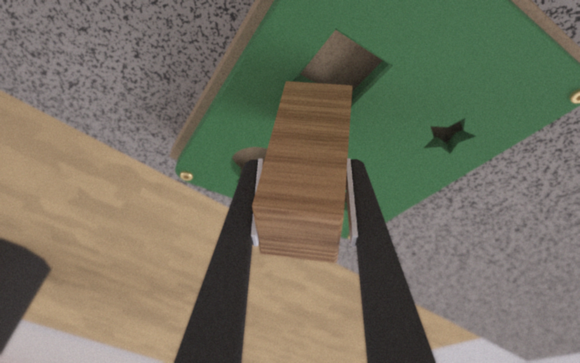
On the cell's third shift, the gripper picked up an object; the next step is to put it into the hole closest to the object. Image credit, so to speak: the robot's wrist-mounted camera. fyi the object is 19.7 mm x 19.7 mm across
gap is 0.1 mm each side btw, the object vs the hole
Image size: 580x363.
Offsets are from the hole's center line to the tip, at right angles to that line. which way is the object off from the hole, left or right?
left

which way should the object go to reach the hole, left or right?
right

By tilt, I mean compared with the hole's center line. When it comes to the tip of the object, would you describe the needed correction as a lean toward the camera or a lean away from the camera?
Toward

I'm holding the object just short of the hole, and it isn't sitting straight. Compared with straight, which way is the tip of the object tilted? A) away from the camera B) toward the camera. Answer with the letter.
A

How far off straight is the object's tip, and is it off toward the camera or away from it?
5°, away from the camera

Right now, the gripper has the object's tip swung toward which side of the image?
Right

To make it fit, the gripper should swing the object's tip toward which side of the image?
Left

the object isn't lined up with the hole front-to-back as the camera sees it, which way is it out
back, away from the camera

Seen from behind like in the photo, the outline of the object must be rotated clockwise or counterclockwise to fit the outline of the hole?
clockwise
